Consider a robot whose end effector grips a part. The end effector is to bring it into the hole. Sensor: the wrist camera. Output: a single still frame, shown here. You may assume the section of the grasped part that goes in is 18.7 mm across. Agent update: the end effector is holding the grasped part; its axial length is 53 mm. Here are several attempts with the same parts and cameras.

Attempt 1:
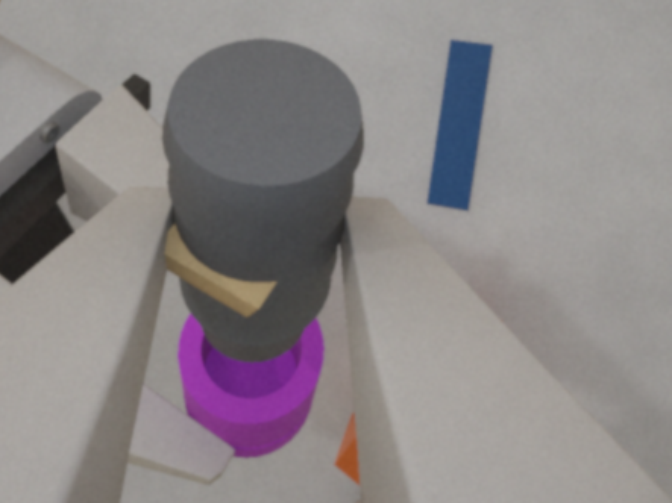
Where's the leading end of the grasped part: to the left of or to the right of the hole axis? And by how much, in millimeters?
0.0 mm
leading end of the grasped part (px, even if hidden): (254, 309)
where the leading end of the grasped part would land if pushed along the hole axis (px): (251, 346)

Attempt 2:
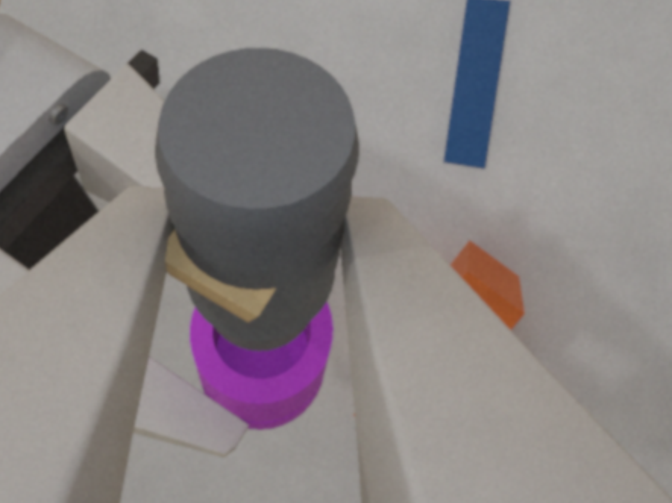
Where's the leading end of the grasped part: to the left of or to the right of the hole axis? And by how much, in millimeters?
0.0 mm
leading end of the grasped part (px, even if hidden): (261, 297)
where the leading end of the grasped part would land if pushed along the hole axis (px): (262, 327)

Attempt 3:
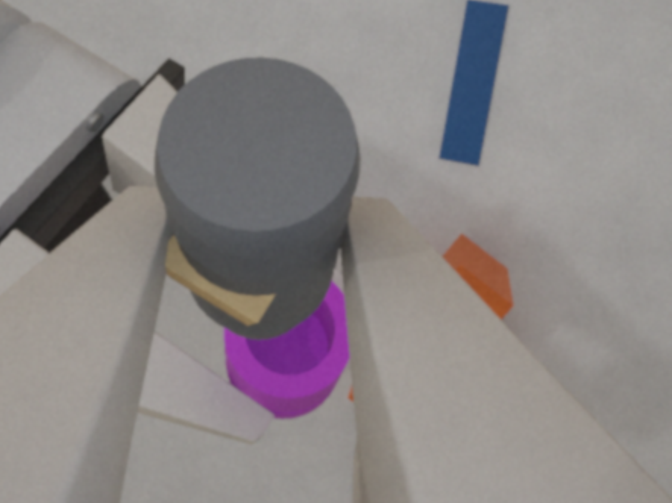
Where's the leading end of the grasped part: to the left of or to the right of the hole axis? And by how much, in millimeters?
6.6 mm left
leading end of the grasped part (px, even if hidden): (260, 286)
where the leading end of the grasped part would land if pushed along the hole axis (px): (257, 330)

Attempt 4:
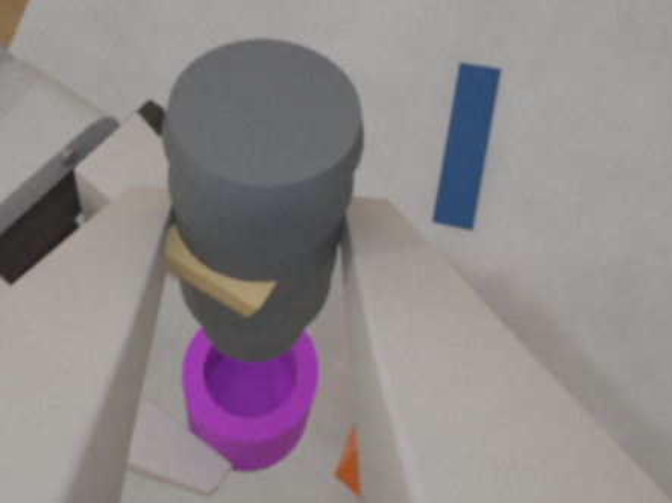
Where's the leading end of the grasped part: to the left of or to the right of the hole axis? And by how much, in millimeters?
0.1 mm left
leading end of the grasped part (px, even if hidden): (254, 309)
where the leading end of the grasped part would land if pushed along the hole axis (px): (250, 368)

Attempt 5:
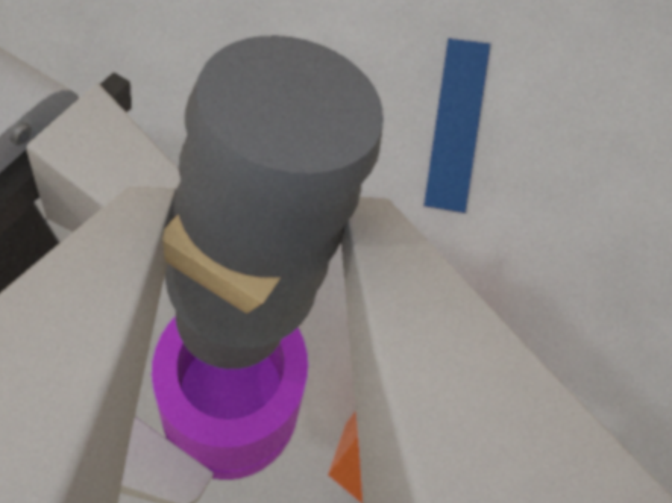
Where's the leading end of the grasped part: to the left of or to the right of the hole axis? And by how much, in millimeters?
0.0 mm
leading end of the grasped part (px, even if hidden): (231, 316)
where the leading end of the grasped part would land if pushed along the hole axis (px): (231, 341)
